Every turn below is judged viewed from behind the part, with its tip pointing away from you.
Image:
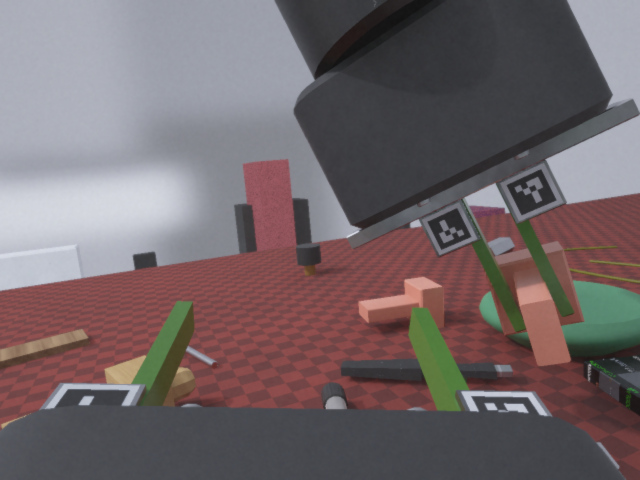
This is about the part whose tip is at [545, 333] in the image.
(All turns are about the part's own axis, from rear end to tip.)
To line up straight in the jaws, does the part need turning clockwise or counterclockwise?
clockwise

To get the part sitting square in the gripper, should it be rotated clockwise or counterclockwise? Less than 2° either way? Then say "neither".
clockwise
